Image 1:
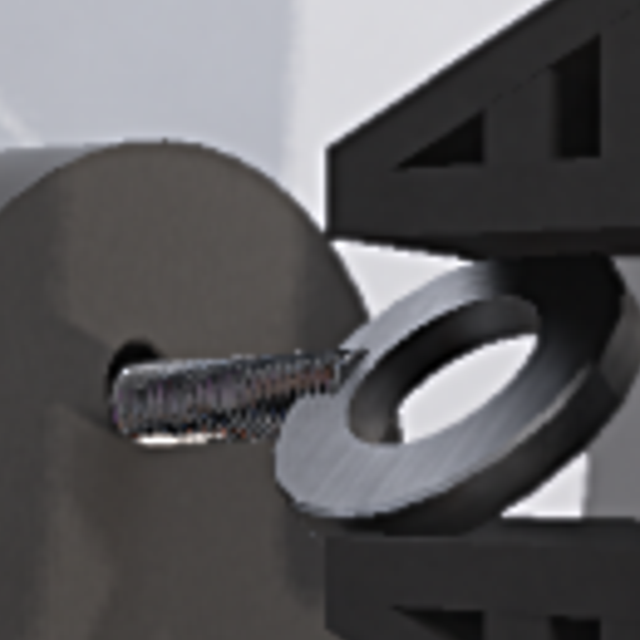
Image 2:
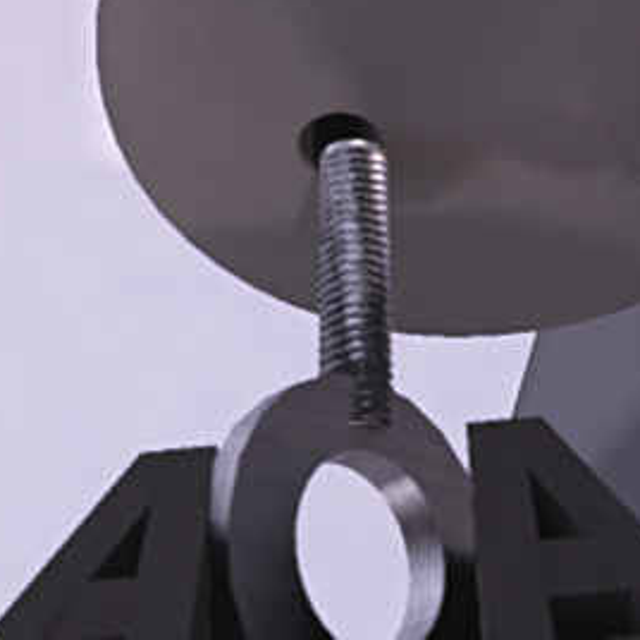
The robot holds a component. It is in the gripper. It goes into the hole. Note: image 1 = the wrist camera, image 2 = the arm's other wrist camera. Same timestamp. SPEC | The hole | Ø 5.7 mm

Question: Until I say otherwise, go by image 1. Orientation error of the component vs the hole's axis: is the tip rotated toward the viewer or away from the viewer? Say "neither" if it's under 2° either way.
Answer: Away
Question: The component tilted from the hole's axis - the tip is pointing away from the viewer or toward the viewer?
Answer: Away
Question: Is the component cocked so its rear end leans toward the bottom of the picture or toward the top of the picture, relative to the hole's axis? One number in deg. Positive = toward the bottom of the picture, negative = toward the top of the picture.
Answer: -2
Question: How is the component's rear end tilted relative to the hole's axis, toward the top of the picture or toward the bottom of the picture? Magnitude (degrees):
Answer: Up, 2°
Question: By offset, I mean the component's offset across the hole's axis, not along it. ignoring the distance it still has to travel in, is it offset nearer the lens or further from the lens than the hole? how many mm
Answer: nearer the lens, 0.6 mm
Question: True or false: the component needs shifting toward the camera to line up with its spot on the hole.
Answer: False
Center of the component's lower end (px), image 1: [141, 403]
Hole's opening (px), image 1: [139, 386]
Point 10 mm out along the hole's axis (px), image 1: [270, 389]
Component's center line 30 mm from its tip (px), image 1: [485, 388]
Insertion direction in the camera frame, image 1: [-0.88, -0.01, 0.47]
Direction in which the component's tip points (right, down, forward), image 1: [-0.73, 0.03, 0.69]
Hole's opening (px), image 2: [339, 145]
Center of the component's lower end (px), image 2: [354, 156]
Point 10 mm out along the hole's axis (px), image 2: [341, 244]
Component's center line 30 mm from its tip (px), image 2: [356, 595]
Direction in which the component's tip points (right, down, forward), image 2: [-0.05, -0.80, 0.60]
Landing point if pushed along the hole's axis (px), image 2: [354, 150]
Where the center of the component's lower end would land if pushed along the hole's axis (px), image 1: [133, 402]
